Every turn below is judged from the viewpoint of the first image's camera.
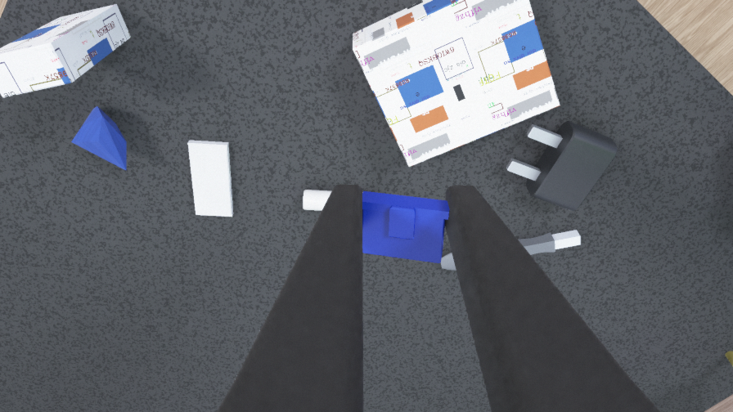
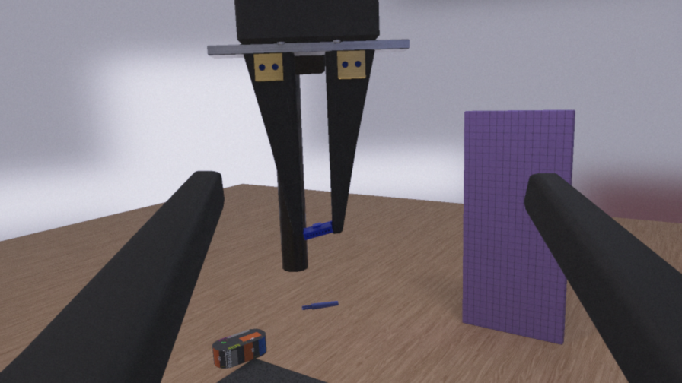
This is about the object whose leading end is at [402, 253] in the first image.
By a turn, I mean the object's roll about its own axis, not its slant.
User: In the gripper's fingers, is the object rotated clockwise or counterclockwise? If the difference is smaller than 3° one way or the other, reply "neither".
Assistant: clockwise
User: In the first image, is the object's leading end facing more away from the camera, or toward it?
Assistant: away
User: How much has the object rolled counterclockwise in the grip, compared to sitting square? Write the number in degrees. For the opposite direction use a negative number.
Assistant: -13
